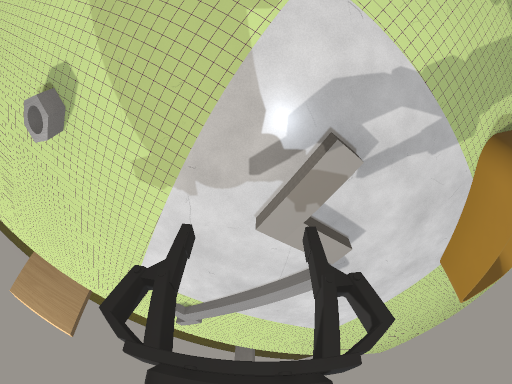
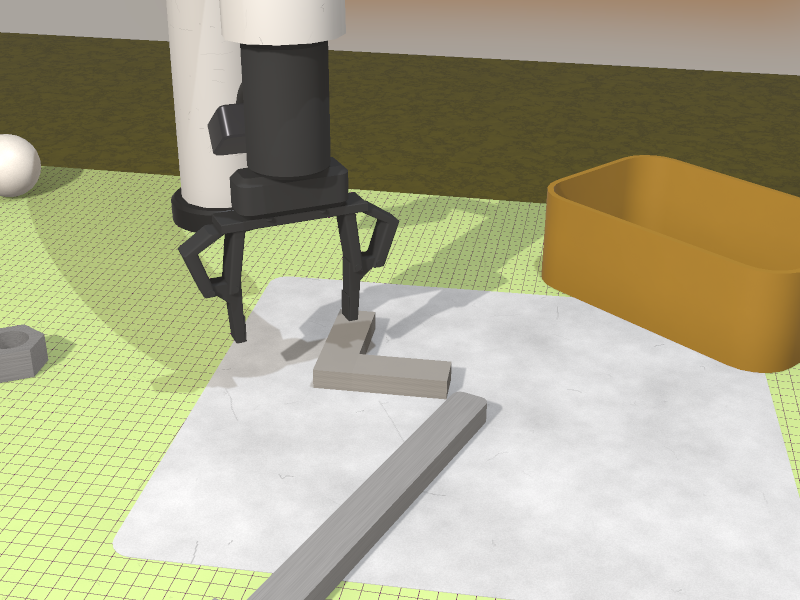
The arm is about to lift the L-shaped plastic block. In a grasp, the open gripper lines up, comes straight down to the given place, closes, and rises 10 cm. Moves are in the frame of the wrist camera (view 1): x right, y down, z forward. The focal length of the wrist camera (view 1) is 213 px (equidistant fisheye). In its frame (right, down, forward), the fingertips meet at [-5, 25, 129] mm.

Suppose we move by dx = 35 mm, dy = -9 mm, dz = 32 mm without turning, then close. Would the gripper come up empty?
No

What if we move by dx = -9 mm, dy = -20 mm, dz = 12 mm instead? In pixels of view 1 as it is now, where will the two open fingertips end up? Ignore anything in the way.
[185, 198] and [286, 200]
